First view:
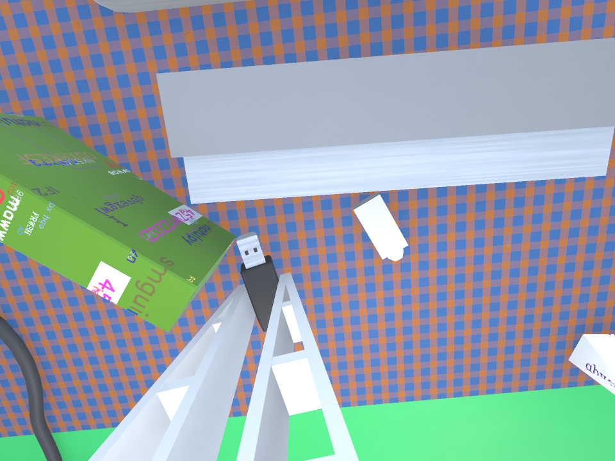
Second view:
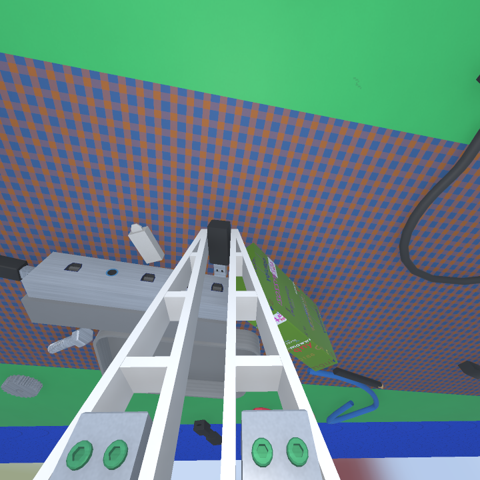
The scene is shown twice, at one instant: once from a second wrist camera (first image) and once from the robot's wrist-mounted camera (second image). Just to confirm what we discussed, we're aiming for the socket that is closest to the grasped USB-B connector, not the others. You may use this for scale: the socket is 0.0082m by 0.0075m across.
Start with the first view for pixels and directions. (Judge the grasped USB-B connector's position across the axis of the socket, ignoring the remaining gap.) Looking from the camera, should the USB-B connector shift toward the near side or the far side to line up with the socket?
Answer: Far side
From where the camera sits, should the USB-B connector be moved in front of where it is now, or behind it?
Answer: behind
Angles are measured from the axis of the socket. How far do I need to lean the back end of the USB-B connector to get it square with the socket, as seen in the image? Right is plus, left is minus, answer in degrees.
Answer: -11.5°
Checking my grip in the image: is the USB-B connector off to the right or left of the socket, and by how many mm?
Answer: Left, 1.0 mm
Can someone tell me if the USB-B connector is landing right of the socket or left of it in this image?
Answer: It's landing left of it.
